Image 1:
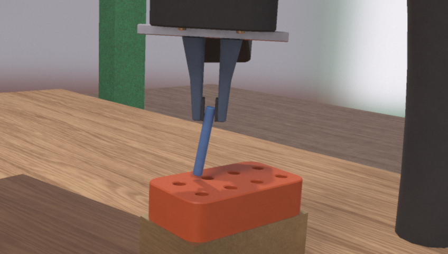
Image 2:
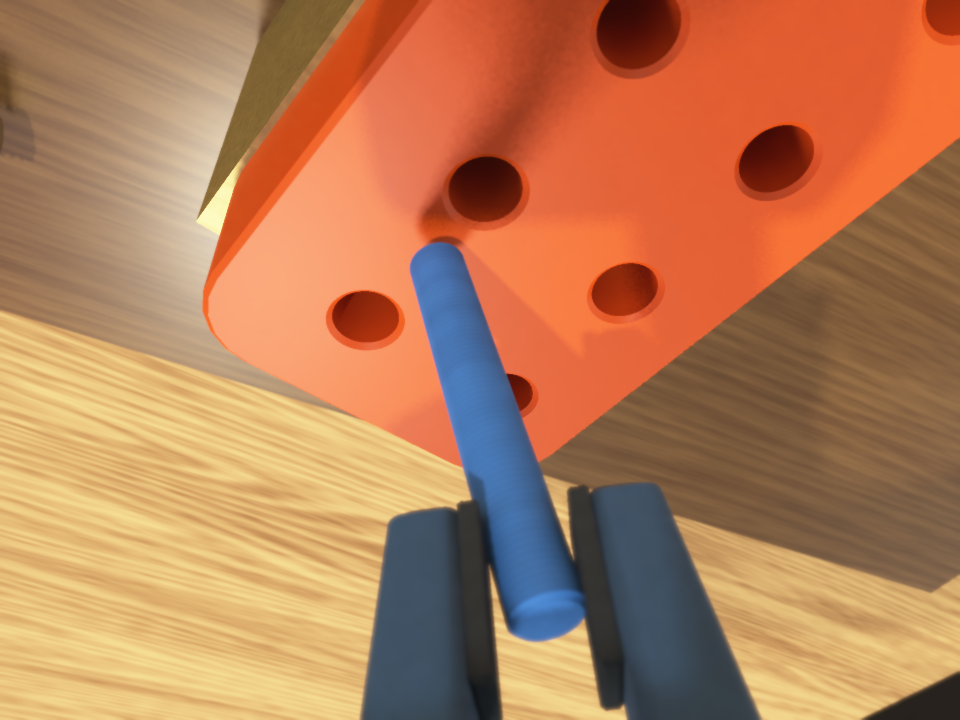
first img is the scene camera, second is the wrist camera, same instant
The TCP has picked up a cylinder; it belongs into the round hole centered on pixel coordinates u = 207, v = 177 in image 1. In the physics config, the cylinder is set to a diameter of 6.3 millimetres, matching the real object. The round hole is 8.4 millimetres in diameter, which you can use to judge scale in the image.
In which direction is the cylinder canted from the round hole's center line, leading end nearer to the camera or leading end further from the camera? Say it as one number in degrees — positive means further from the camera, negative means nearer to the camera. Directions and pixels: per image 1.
1
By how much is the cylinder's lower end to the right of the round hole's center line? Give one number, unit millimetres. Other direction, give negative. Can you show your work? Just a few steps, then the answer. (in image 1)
Leading end at (197, 174), round hole at (207, 177)
Gap along the axis ≈ 3.4 mm
Pushed straight in, it lands at (197, 179)
Its miss has a component of 10.7 px to the left
Scale that way ≈ 1.52 px/mm
Offset = 10.7 / 1.52 = 7.0 mm
Answer: -7.0
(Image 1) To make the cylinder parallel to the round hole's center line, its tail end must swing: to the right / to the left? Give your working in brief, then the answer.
Leading end at (197, 174)
30 mm back along its center line: (206, 130)
If it were straight, that would be at (199, 129)
The difference has a component of 7.0 px to the right
At about 1.56 px/mm, that's 7.0 / 1.56 = 4.5 mm
Its tail end leans asin(4.5 / 30) = 9° that way, so its leading end points to the left
Answer: Left
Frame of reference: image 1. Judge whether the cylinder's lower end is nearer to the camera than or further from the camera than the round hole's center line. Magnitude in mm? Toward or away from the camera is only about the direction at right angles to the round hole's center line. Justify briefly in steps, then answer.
Image 1: leading end at (197, 174), round hole at (207, 177)
Image 2: leading end at (436, 263), round hole at (486, 193)
Let g be the gap along the axis, d the offset away from image 1's camera, and s the offset to the right in image 1
s ≈ -7.0 mm
In image 1 it looks 1.6 mm out along the axis: 0.96 g + 0.29 d = 1.6
In image 2 it looks 6.9 mm out along the axis: 0.52 g - 0.85 d - 0.05 s = 6.9
Solving: g = 3.4 mm, d = -5.6 mm
Answer: 5.6 mm nearer
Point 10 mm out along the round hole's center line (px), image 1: (208, 163)
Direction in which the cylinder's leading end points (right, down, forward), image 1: [-0.20, 0.96, 0.22]
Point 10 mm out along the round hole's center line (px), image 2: (493, 244)
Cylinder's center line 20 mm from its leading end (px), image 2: (474, 382)
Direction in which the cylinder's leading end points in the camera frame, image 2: [-0.22, -0.65, 0.72]
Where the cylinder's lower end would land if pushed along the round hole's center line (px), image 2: (435, 246)
